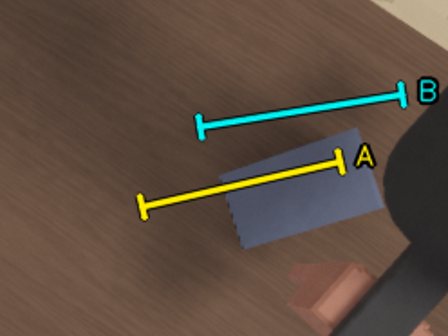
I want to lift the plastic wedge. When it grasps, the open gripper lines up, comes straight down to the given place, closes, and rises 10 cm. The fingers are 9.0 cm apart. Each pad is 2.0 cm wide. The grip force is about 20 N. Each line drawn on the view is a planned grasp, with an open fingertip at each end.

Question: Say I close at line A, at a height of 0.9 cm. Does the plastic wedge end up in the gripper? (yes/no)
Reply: no
